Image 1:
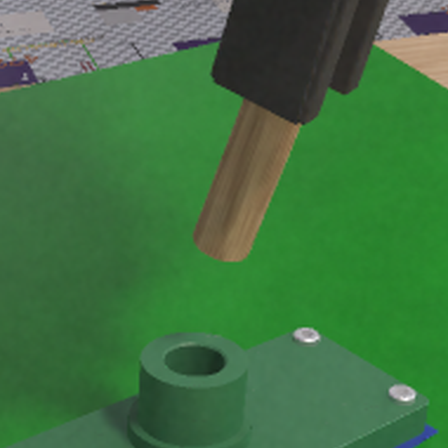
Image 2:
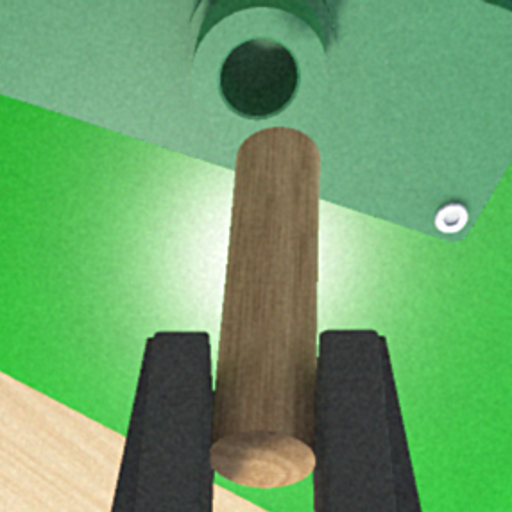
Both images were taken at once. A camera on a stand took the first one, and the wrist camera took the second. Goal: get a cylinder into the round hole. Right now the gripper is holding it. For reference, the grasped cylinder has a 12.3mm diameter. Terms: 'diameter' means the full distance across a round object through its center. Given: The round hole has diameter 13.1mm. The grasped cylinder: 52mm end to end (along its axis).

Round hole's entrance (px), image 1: (194, 359)
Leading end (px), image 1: (221, 242)
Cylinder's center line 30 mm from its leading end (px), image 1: (266, 128)
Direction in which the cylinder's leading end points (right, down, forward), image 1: [-0.39, 0.75, 0.53]
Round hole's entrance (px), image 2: (258, 79)
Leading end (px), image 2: (277, 161)
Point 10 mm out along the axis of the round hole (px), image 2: (258, 100)
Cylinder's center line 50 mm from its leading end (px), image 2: (261, 443)
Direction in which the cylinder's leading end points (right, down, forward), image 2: [0.12, -0.82, 0.56]
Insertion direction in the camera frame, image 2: [0.11, -0.63, 0.77]
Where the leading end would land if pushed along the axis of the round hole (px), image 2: (276, 94)
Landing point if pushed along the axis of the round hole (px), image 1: (212, 356)

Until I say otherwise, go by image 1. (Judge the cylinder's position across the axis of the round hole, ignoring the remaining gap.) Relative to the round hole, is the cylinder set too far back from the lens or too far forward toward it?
Too far back from the lens, 1.5 mm.

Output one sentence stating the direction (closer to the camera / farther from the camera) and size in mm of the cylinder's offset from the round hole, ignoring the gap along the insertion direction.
The cylinder is 1.5 mm farther from the camera.

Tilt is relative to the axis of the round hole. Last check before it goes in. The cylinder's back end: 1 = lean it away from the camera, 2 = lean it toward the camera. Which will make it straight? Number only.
1

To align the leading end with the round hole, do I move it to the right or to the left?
Left

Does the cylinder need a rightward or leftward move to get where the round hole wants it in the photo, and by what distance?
Leftward, 3.7 mm

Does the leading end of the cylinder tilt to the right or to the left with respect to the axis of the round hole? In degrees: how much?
Left, 13°

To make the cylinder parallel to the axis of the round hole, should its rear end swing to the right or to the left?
Left
